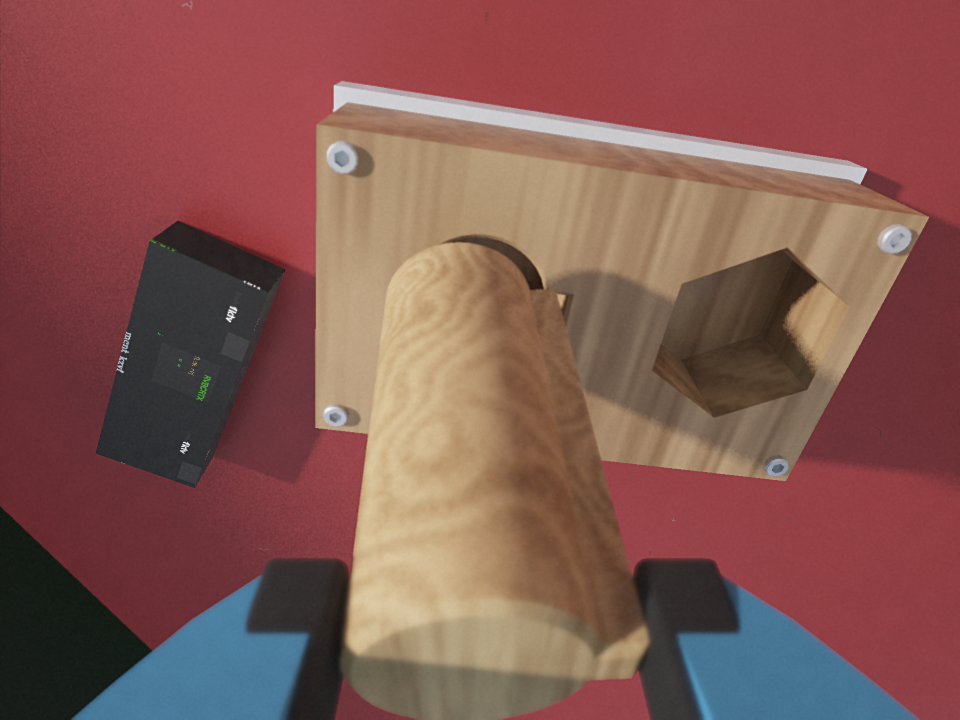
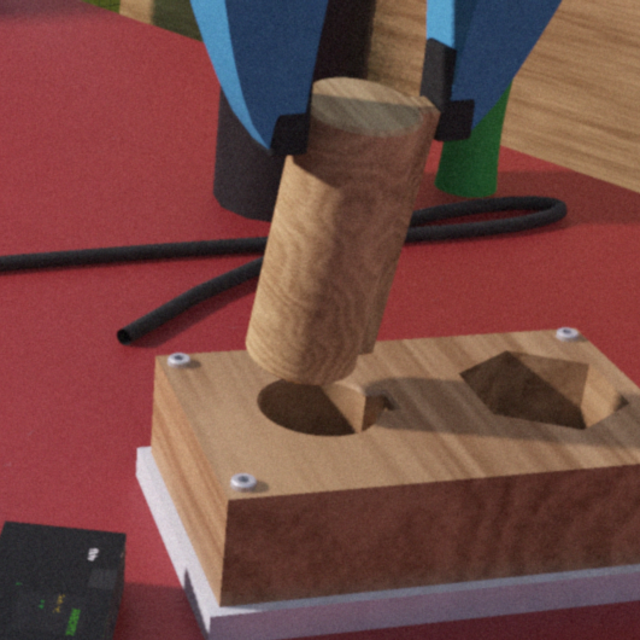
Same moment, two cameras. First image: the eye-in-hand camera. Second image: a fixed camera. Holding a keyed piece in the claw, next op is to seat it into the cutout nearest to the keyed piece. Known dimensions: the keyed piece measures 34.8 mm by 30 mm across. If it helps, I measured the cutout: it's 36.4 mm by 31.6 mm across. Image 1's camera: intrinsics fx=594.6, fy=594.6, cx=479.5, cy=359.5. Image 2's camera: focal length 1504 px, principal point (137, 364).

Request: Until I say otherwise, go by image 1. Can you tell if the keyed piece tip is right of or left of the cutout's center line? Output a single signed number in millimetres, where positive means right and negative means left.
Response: -4
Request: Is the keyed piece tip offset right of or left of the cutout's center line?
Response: Left
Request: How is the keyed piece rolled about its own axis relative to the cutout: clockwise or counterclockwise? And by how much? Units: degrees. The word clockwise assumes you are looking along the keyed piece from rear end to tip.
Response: Counterclockwise, 8°
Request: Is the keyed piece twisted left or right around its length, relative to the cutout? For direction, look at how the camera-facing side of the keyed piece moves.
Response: Left
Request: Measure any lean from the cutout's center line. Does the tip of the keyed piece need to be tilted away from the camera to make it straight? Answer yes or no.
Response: yes
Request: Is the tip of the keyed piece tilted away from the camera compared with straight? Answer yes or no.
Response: no
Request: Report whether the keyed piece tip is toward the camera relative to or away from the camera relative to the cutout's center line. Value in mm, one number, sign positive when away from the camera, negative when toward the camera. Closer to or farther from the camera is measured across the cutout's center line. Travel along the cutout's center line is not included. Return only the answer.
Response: -6
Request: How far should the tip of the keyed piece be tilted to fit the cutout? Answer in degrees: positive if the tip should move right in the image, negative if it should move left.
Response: +3°
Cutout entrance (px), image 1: (477, 304)
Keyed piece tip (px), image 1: (458, 303)
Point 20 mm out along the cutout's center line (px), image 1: (477, 346)
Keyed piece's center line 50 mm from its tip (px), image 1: (466, 501)
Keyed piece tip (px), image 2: (300, 354)
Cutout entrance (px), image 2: (319, 405)
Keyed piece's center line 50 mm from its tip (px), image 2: (341, 190)
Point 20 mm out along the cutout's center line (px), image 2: (326, 338)
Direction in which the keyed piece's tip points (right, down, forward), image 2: [-0.14, 0.81, 0.57]
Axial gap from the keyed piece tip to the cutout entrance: 13 mm
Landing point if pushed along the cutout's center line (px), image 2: (296, 396)
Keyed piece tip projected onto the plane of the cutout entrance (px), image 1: (460, 279)
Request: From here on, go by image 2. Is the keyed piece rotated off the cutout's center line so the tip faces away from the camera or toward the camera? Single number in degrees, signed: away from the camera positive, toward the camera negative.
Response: 7
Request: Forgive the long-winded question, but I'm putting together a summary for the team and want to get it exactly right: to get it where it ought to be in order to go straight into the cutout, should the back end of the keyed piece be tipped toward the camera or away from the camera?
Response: Away
